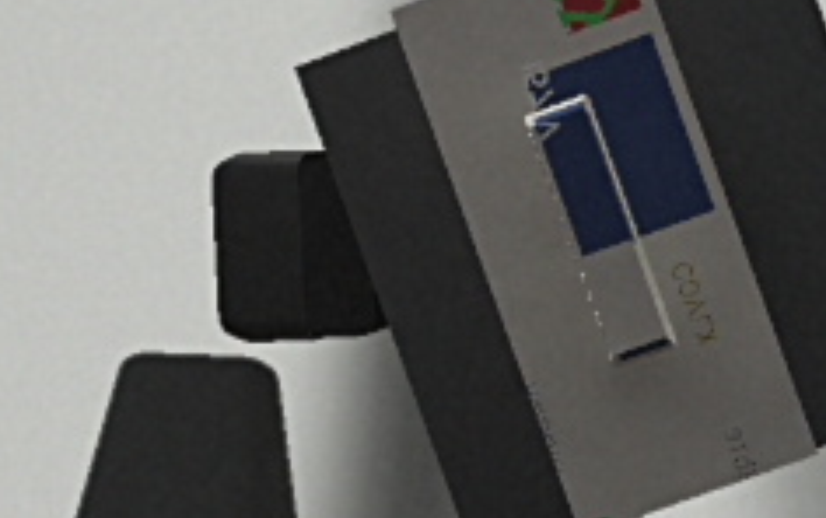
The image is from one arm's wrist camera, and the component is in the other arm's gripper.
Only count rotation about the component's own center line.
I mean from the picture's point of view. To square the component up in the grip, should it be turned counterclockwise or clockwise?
clockwise
